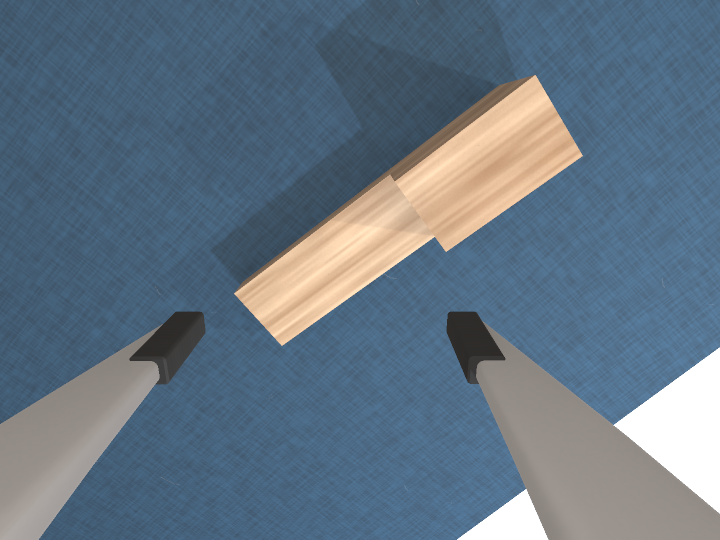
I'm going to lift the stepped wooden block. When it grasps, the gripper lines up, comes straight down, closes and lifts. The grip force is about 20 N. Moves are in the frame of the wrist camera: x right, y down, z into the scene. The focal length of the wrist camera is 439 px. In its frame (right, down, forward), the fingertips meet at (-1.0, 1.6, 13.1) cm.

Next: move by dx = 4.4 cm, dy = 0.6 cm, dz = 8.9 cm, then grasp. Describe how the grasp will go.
The fingers miss it, and close on air.

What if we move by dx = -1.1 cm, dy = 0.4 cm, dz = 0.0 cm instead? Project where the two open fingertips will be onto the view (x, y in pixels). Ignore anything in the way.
(168, 335) and (410, 335)

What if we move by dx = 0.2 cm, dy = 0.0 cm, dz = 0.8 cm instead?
(221, 319) and (449, 319)
